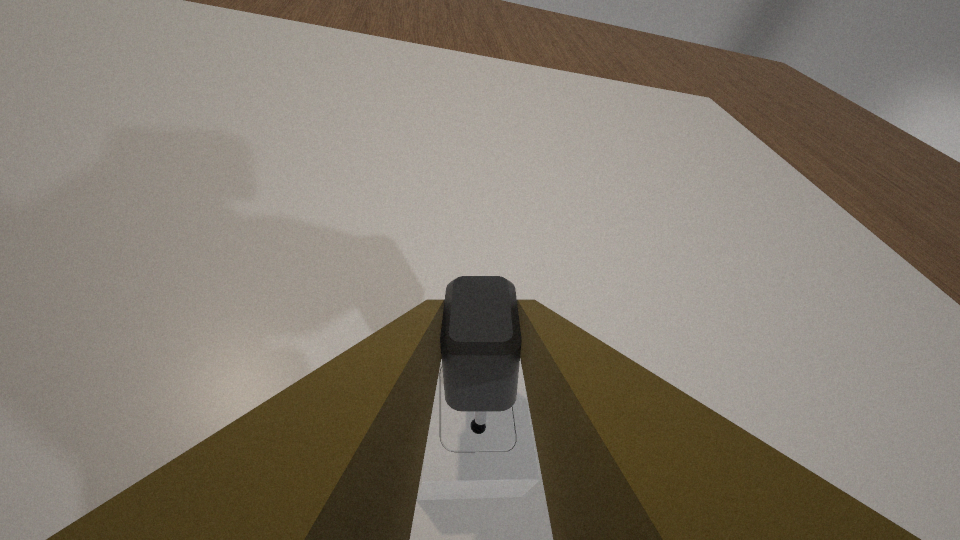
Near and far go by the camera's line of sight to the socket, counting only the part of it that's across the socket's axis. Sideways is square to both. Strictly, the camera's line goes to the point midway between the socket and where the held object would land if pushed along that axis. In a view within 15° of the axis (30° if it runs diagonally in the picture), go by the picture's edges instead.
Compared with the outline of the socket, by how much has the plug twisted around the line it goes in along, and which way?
Clockwise, 5°.
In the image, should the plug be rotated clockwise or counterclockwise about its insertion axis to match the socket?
counterclockwise
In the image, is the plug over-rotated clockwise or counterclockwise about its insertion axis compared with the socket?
clockwise
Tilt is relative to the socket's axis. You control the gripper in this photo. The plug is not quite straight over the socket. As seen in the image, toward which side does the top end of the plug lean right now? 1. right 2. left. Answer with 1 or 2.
2
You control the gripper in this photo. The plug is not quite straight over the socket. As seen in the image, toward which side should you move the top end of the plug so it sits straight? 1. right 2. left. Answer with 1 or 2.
1
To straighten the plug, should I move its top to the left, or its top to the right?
Top to the right
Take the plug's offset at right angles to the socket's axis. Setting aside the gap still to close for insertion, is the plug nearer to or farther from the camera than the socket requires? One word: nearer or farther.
nearer
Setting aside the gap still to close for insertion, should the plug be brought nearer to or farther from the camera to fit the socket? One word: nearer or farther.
farther
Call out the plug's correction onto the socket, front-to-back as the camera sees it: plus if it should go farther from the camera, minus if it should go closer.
+2.7 mm
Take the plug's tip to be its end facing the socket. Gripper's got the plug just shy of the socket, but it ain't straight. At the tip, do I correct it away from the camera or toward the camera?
Away
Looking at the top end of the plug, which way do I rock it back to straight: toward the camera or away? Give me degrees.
Toward the camera, 6°
